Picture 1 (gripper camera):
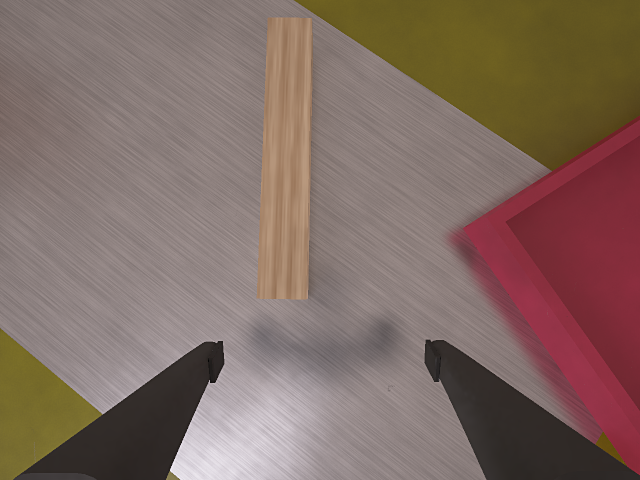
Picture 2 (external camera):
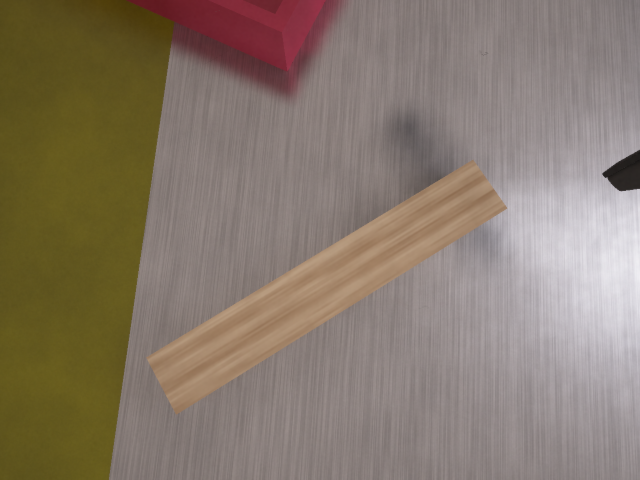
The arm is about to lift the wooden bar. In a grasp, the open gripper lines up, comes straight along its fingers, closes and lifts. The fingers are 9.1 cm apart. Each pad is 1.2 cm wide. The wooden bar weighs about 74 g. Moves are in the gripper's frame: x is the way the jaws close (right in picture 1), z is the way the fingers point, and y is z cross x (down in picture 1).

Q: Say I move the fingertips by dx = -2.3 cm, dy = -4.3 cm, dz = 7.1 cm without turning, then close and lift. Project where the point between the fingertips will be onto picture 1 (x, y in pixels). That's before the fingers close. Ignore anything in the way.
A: (286, 229)

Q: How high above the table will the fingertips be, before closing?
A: 1.1 cm

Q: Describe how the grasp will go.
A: It's held firmly, and lifts cleanly.
